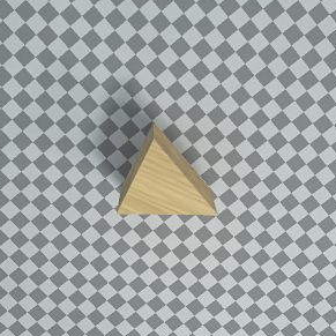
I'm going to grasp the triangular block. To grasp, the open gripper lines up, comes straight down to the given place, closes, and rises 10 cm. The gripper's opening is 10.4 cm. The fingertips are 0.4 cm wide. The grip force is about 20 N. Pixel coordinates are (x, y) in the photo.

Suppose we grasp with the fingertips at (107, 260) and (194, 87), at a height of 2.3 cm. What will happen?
It's held firmly, and lifts cleanly.
